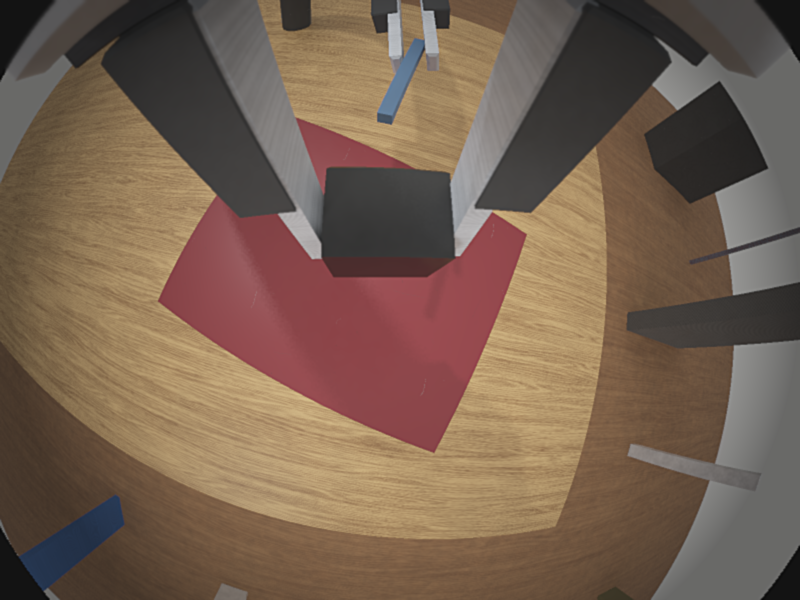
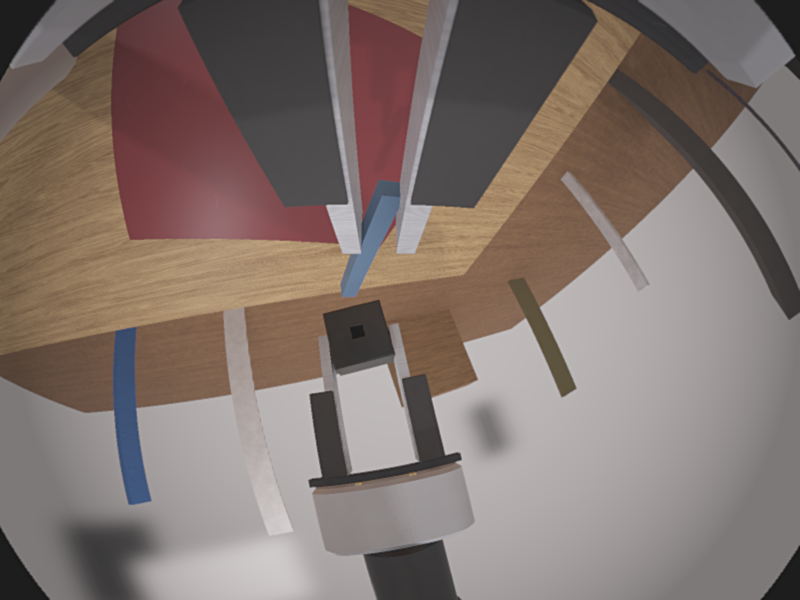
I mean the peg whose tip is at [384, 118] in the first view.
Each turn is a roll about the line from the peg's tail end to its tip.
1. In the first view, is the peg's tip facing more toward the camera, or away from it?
toward
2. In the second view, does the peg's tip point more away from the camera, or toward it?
away
